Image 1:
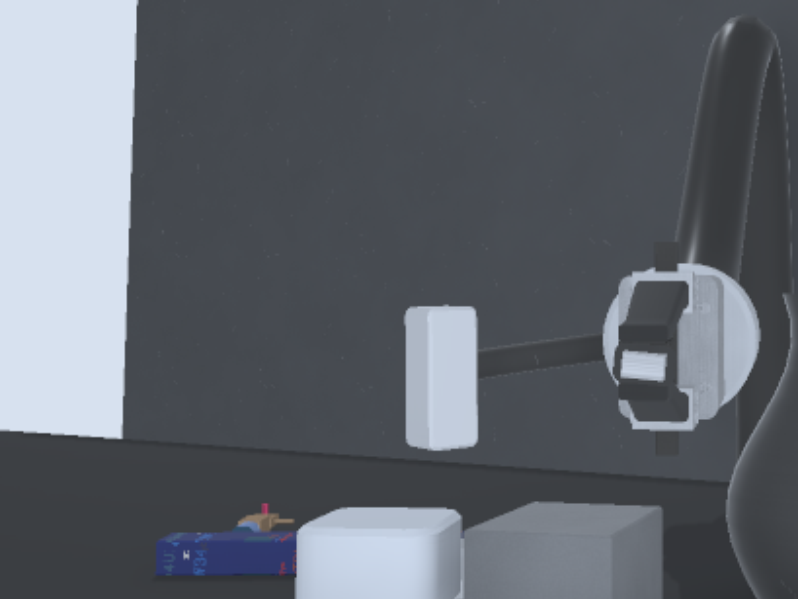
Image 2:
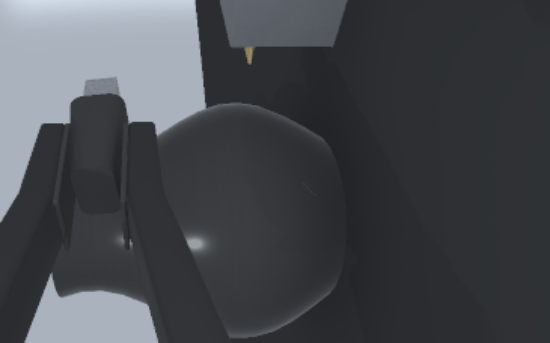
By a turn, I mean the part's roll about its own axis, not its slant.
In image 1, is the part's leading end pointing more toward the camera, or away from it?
Toward
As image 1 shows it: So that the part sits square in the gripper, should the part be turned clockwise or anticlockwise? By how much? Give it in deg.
Anticlockwise, 6 degrees
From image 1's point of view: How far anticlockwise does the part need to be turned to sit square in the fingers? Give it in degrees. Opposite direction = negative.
6
